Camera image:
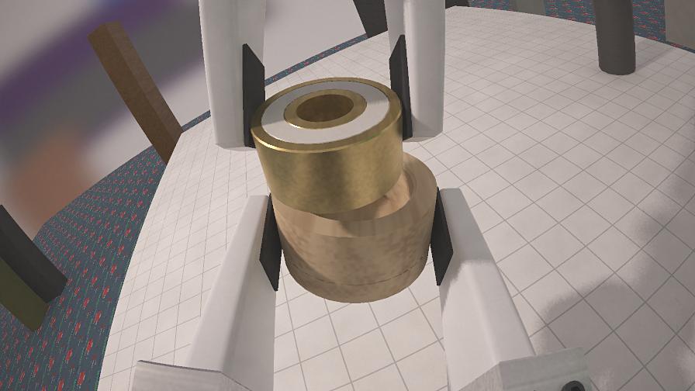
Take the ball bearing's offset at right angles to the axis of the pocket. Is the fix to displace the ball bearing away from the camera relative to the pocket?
Yes
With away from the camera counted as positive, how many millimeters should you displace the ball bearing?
9 mm
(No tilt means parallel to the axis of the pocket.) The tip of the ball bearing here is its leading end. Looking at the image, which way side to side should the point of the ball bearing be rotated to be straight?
Left
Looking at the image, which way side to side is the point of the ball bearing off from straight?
Right
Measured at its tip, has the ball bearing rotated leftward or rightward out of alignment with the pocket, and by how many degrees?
Rightward, 4°
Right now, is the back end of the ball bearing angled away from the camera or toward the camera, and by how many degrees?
Toward the camera, 7 degrees
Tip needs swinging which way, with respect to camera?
Toward the camera.
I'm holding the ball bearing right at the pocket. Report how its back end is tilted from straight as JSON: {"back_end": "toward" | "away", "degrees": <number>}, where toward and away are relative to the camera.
{"back_end": "toward", "degrees": 7}
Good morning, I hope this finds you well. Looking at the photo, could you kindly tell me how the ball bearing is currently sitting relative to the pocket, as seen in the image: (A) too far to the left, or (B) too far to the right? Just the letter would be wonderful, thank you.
A
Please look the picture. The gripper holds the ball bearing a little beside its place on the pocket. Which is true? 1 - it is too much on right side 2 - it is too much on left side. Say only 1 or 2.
2
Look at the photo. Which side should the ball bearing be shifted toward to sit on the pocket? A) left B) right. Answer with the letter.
B
